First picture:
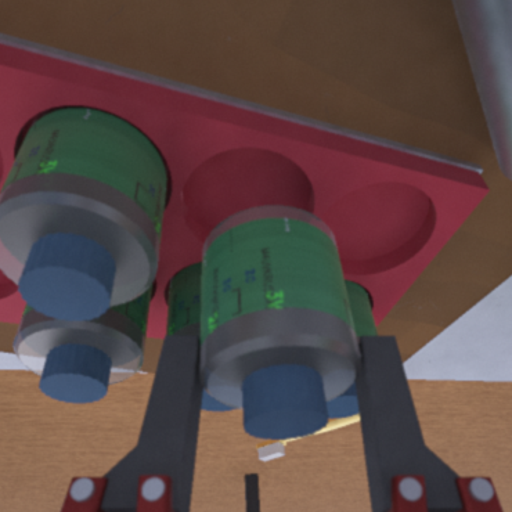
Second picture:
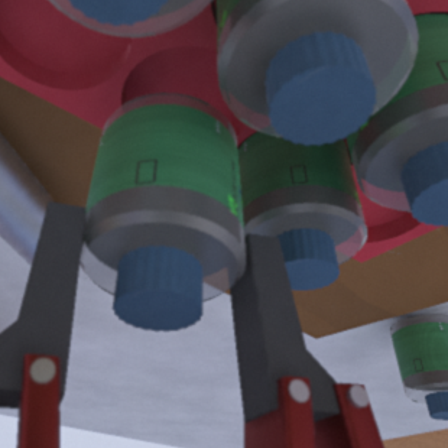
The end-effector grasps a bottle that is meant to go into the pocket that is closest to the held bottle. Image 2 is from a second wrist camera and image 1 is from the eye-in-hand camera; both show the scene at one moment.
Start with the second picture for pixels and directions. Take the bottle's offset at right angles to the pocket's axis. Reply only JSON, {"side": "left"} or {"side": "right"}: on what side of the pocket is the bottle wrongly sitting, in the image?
{"side": "left"}
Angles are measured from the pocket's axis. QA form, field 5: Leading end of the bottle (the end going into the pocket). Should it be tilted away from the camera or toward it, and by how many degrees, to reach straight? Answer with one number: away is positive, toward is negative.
-3°
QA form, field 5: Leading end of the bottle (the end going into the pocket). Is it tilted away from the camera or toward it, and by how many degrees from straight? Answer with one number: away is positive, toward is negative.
3°
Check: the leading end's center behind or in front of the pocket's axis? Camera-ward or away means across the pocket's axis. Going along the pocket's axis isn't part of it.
In front
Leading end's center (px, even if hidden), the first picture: (269, 252)
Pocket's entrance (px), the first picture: (248, 208)
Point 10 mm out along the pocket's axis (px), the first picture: (250, 226)
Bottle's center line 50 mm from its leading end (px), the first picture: (282, 388)
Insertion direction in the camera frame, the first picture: [-0.08, -0.80, 0.59]
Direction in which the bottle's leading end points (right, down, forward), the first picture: [-0.08, -0.83, 0.56]
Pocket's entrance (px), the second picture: (187, 105)
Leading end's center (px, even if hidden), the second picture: (168, 145)
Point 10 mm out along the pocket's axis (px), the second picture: (186, 124)
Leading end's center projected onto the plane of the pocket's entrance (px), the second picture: (172, 100)
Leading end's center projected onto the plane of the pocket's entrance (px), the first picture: (264, 208)
